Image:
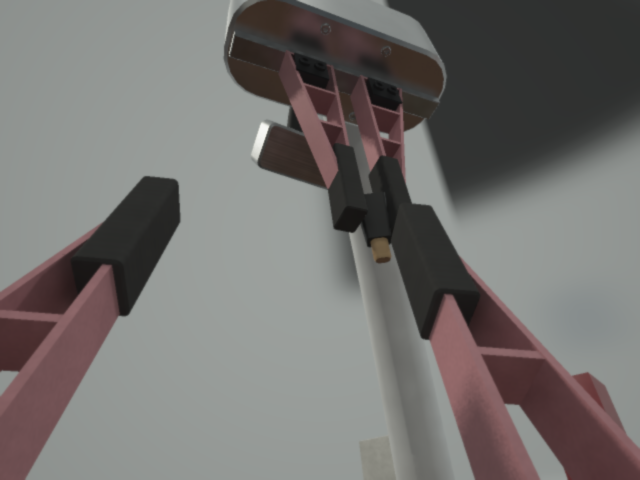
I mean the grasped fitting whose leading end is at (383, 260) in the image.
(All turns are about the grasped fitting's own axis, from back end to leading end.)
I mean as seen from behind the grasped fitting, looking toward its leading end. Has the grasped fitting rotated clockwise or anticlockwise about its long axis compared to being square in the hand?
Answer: clockwise

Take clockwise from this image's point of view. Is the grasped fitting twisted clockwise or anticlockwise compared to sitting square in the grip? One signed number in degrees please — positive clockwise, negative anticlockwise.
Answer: -26.6

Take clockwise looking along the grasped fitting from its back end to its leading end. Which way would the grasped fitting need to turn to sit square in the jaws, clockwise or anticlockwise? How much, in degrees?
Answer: anticlockwise, 26.6°
